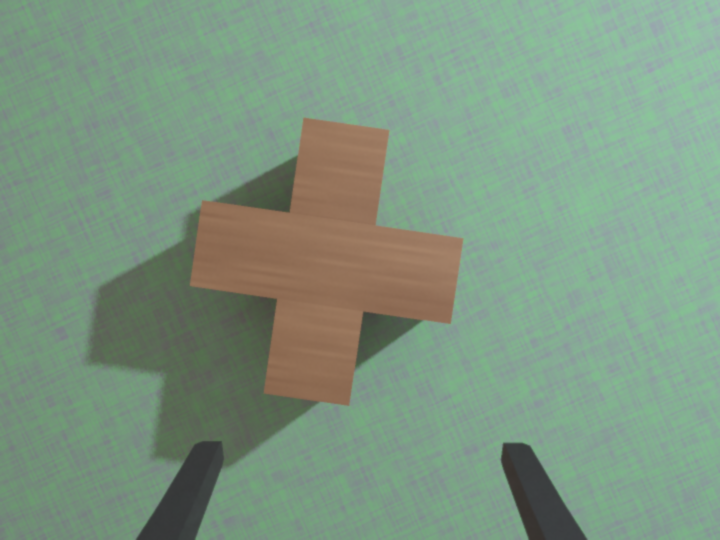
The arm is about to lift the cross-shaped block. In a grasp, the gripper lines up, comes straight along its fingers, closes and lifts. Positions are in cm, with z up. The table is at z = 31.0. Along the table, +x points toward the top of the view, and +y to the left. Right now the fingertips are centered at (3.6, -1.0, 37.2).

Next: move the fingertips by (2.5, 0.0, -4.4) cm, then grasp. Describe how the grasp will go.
It's held firmly, and lifts cleanly.

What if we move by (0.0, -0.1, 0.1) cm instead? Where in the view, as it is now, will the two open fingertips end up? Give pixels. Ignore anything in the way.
(228, 451) and (509, 452)

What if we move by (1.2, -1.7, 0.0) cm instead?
(294, 399) and (574, 400)
